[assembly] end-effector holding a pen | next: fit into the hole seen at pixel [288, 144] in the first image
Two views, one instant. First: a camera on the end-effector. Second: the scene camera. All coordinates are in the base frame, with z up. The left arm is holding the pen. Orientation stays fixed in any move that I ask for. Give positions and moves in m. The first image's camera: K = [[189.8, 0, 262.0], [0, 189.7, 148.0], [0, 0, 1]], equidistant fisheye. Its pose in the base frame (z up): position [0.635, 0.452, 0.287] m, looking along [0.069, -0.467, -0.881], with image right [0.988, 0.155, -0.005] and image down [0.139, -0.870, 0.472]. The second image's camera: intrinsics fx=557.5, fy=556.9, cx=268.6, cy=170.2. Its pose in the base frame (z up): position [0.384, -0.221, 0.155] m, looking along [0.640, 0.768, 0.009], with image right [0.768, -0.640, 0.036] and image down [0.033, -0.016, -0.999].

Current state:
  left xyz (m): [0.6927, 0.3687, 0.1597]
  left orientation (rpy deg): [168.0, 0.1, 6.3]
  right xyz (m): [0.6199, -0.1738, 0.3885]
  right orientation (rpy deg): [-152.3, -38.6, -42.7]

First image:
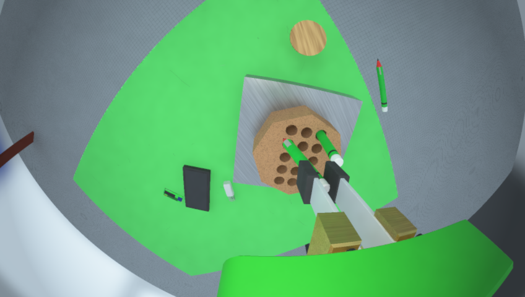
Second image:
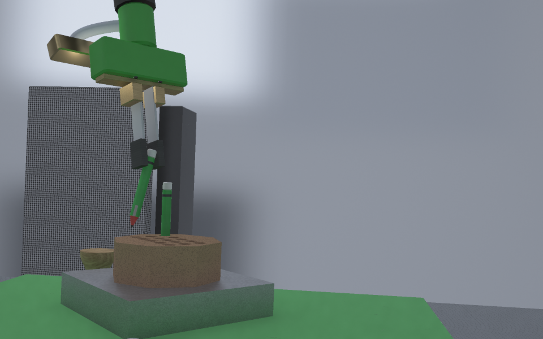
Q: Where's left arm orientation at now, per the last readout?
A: [168.0, 0.1, 6.3]
